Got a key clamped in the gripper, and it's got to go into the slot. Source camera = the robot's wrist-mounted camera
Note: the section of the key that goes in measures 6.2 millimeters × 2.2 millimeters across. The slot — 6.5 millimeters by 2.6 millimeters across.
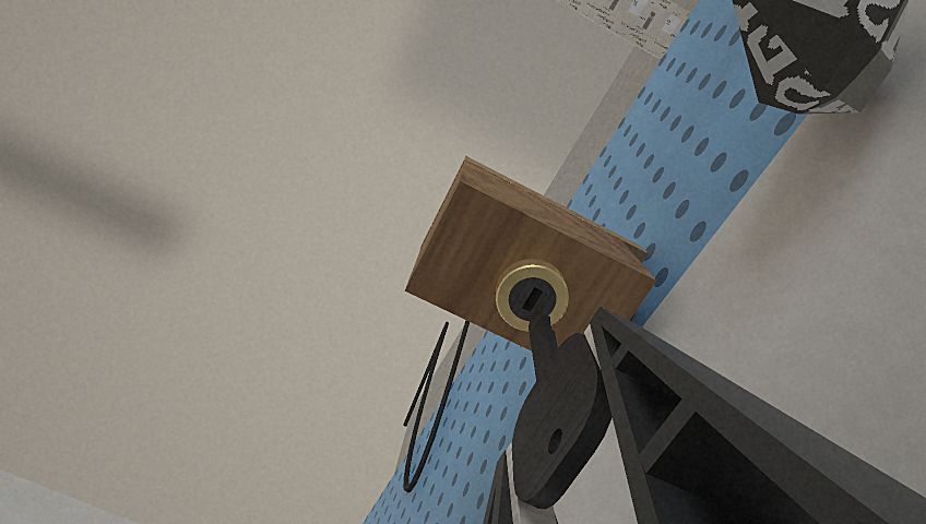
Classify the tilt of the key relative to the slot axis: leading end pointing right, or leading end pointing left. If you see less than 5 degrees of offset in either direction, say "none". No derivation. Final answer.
none
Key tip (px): [537, 313]
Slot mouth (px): [532, 299]
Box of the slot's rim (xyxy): [521, 286, 543, 312]
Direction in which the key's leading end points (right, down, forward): [0.05, -0.32, 0.95]
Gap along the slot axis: 9 mm
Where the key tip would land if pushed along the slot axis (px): [534, 298]
